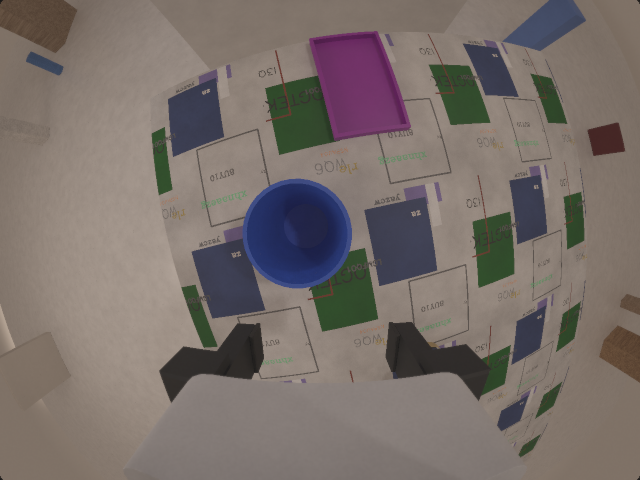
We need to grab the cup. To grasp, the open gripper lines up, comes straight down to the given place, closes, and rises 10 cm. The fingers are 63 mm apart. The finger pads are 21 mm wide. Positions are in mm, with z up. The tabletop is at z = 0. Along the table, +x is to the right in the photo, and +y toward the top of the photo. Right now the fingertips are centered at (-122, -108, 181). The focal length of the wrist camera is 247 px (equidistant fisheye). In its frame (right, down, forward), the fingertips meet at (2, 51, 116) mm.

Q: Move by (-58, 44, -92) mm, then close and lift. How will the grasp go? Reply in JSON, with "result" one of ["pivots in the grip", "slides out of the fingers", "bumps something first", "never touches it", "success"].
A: {"result": "success"}

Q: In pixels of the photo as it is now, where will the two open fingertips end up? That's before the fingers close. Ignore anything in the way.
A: (221, 236) and (292, 235)

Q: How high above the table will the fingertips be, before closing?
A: 89 mm

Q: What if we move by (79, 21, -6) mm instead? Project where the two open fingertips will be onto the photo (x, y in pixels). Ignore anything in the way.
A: (417, 297) and (507, 287)

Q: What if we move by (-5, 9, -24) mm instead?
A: (262, 307) and (370, 307)
